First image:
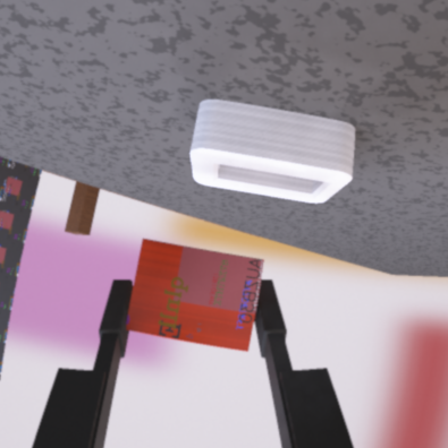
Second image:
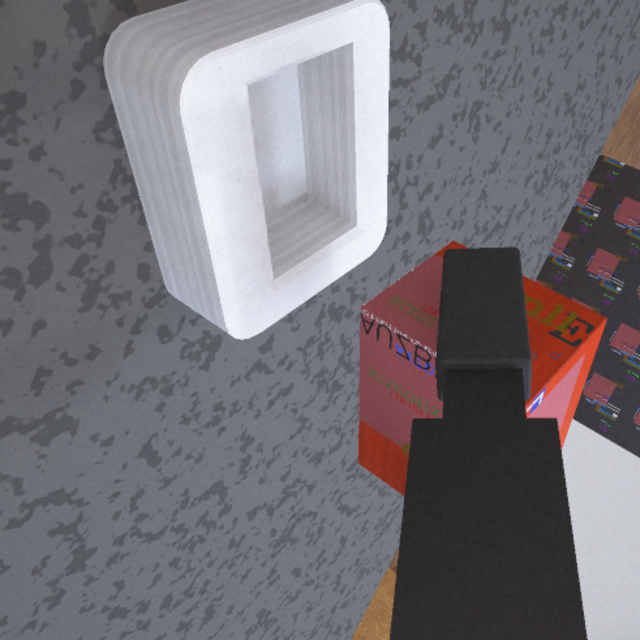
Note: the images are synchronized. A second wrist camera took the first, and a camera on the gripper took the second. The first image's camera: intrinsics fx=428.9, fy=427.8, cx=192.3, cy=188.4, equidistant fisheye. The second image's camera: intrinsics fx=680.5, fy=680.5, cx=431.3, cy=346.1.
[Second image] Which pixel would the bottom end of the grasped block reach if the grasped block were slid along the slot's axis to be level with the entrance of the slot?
(280, 282)

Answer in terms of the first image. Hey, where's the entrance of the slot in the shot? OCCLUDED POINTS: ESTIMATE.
(268, 182)

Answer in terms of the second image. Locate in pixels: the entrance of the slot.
(317, 170)

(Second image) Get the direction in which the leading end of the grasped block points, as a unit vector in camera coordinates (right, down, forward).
[-0.79, -0.47, 0.39]

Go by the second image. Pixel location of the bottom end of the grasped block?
(402, 357)

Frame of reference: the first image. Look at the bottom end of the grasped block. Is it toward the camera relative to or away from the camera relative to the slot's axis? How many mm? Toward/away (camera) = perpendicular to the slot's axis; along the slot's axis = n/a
16 mm toward

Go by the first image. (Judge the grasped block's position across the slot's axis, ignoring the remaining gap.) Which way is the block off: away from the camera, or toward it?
toward

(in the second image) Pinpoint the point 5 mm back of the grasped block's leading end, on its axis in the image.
(419, 367)

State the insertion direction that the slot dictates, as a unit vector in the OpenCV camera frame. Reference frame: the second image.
[-0.79, -0.47, 0.39]

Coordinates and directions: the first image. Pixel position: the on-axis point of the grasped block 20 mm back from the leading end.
(194, 297)

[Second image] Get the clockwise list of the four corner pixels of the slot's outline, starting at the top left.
(254, 88), (359, 44), (362, 228), (279, 283)

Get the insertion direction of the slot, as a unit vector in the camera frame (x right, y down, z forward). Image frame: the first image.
[0.18, -0.96, 0.22]

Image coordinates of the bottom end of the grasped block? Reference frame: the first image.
(202, 252)

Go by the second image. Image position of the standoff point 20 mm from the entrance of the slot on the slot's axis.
(381, 202)

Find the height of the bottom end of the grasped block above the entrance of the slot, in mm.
40

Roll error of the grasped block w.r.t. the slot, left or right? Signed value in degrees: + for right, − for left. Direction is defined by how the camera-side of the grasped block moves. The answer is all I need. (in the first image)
+2

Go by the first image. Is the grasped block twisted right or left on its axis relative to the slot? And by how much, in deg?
2 deg right

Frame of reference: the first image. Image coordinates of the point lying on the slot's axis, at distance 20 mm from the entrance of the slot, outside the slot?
(262, 222)

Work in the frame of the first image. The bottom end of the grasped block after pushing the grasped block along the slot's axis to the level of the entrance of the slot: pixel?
(218, 165)

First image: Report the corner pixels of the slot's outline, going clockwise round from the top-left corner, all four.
(217, 164), (326, 183), (311, 197), (216, 182)

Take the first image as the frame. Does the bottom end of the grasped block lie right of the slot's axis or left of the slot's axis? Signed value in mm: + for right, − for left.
-25

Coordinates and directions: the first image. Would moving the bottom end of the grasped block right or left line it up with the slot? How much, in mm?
25 mm right

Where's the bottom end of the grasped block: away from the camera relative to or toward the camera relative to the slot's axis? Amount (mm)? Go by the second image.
8 mm away

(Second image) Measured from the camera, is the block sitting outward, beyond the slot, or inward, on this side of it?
Outward
